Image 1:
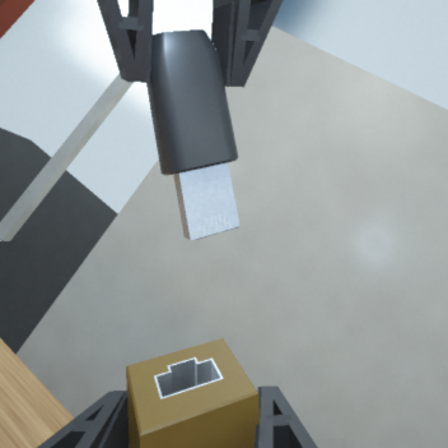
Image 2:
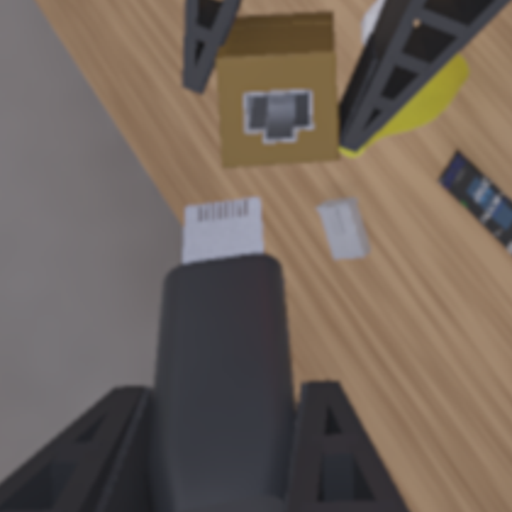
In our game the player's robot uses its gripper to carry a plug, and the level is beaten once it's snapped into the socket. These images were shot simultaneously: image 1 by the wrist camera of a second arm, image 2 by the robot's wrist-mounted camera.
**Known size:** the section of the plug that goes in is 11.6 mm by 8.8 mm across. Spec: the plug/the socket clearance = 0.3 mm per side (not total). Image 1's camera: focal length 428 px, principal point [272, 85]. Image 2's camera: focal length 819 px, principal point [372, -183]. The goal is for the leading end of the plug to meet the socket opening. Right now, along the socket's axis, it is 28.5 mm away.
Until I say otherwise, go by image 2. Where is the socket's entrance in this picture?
[278, 111]
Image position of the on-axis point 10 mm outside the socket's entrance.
[276, 136]
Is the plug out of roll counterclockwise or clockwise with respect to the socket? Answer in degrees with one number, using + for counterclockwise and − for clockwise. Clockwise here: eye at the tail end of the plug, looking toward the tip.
0
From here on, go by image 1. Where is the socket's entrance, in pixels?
[188, 377]
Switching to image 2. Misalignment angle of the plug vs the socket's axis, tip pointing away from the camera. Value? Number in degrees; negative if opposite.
-8
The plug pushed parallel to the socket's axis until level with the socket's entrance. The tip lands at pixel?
[240, 130]
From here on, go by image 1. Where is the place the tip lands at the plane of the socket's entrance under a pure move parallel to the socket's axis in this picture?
[217, 358]
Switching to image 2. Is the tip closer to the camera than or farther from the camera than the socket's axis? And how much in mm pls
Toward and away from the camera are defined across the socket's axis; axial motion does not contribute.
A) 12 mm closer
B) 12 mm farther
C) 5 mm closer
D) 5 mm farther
D
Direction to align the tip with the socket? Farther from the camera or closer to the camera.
Closer
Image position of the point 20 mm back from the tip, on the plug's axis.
[224, 324]
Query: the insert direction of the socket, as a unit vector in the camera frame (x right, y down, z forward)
[-0.07, -0.11, 0.99]
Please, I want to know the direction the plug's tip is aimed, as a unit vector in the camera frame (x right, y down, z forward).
[-0.18, -0.26, 0.95]
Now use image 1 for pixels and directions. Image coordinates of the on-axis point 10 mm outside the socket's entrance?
[186, 330]
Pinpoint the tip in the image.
[212, 232]
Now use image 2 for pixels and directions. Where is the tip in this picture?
[224, 218]
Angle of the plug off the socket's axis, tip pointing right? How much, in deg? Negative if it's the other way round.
-7
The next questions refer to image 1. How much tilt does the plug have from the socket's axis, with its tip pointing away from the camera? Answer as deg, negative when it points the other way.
-7
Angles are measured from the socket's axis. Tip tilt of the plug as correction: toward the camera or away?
As correction, the tip should be tilted 7° away from the camera.
